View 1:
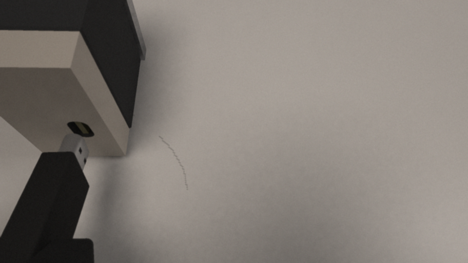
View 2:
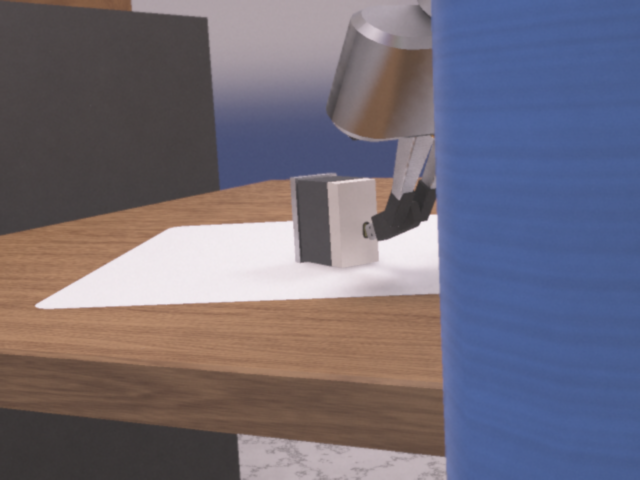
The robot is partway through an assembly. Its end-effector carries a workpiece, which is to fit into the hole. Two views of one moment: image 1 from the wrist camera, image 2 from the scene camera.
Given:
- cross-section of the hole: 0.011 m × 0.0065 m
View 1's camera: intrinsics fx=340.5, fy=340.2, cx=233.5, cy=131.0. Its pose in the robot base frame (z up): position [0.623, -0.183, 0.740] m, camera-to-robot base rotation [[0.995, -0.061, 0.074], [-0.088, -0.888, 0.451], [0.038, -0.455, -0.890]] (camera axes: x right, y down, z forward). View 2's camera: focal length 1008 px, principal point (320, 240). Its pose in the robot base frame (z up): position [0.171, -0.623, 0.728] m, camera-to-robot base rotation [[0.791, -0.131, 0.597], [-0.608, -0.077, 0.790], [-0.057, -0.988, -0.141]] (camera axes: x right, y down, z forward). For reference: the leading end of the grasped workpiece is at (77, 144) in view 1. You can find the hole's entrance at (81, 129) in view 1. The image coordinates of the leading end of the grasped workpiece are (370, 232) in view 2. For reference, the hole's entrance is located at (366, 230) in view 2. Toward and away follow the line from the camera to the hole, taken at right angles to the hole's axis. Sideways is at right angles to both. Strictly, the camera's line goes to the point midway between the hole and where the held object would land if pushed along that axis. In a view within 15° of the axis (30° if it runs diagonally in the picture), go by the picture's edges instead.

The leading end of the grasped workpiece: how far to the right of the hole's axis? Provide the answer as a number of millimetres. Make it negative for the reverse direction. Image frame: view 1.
0
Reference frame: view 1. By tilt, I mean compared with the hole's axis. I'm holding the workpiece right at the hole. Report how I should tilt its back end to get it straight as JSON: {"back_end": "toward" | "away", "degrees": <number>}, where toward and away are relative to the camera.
{"back_end": "away", "degrees": 18.0}
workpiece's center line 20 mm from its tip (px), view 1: (56, 197)
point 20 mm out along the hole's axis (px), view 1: (68, 190)
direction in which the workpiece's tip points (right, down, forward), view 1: [-0.04, -0.69, 0.72]
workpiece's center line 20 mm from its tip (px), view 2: (388, 224)
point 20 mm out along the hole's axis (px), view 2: (385, 232)
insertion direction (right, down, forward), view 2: [-0.55, -0.09, 0.83]
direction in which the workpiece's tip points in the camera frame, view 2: [-0.51, 0.25, 0.82]
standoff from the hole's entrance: 5 mm
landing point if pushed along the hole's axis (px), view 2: (365, 231)
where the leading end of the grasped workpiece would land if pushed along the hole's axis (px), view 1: (80, 131)
